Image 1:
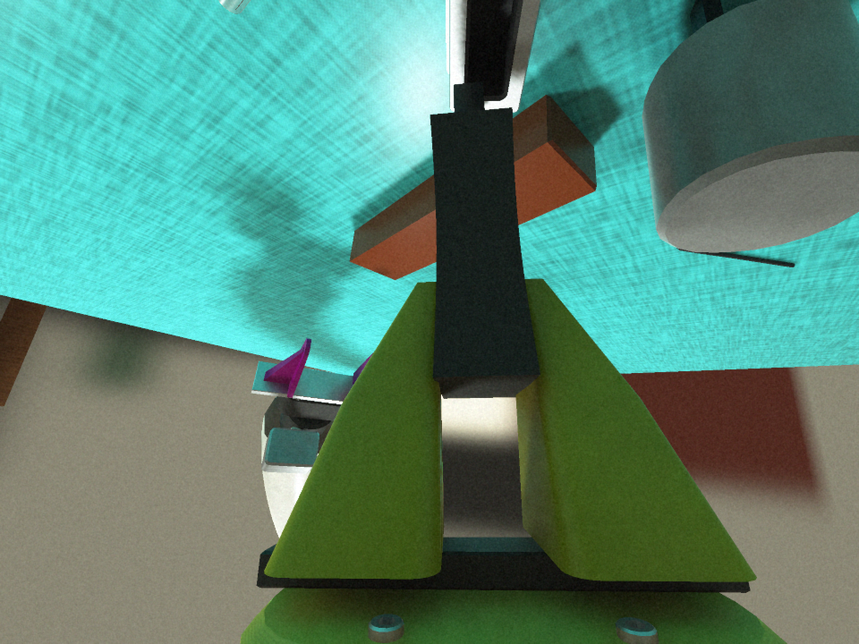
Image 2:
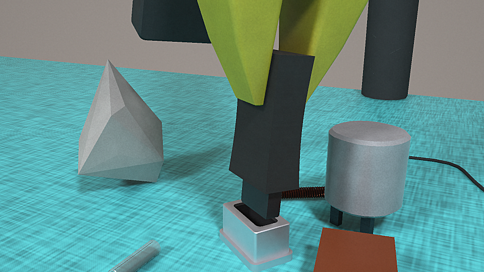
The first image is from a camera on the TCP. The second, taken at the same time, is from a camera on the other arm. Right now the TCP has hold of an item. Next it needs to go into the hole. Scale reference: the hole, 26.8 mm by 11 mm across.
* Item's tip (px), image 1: (467, 118)
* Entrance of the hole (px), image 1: (489, 53)
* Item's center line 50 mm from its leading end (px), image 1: (475, 274)
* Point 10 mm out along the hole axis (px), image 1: (488, 81)
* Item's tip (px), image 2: (259, 209)
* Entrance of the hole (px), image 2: (254, 212)
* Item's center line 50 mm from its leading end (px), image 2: (269, 111)
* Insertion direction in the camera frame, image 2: [-0.01, 0.95, 0.30]
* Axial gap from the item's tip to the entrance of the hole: 9.1 mm
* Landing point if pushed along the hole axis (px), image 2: (259, 225)
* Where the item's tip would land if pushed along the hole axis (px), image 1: (469, 95)

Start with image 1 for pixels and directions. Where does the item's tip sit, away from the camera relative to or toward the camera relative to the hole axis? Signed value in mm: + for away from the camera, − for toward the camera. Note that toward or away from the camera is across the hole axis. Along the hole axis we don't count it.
12.4

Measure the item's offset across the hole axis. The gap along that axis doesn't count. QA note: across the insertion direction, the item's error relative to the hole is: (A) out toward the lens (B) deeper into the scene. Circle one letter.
B

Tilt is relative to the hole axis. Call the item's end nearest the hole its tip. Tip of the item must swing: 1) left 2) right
2

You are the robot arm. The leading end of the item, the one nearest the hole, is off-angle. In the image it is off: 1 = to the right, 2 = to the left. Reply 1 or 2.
2

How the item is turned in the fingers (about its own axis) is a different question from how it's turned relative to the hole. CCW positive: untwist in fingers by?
-2°

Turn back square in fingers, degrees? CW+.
+2°

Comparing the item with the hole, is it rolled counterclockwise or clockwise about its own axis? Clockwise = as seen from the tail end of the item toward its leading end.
Counterclockwise
